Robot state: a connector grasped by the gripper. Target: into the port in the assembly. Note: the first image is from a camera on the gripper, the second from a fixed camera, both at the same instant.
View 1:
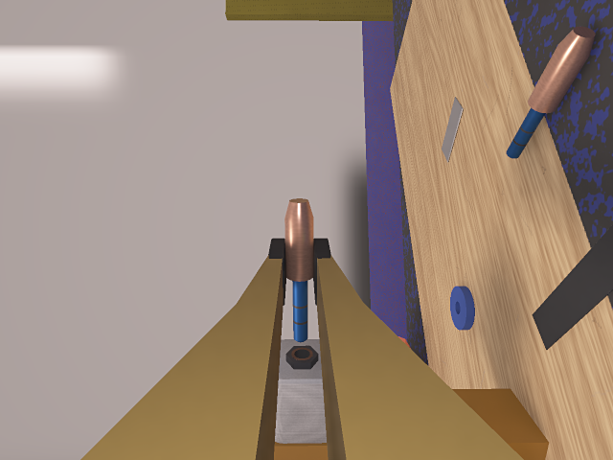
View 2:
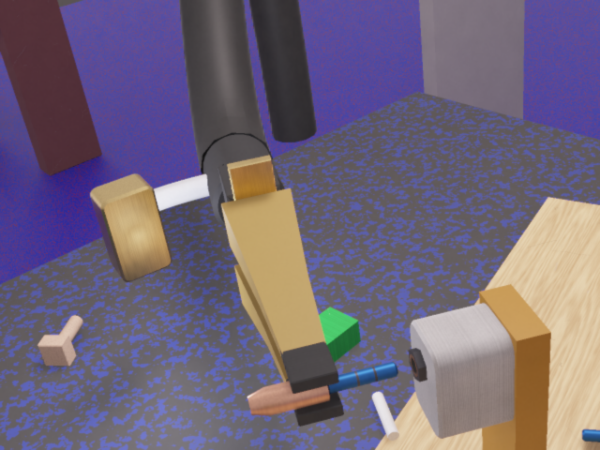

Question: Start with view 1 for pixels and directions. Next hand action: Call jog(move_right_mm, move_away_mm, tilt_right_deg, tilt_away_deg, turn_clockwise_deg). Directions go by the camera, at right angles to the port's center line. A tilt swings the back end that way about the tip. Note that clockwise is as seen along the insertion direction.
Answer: jog(0.6, 0.2, 0, -1, 0)
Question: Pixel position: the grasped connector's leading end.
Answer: (300, 339)
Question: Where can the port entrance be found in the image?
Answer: (302, 353)
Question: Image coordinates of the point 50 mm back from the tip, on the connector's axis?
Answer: (299, 229)
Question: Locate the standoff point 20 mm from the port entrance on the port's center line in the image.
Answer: (302, 313)
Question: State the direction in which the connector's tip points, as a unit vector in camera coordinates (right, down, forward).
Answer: [0.01, 0.95, 0.30]
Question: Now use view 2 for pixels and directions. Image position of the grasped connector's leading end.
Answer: (396, 368)
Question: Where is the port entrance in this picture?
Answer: (413, 365)
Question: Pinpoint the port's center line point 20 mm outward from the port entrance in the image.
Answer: (367, 377)
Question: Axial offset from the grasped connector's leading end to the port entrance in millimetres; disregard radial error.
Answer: 7 mm
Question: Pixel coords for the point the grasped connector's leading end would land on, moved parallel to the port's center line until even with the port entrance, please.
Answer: (413, 364)
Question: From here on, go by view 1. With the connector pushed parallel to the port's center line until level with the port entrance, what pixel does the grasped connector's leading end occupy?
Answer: (300, 354)
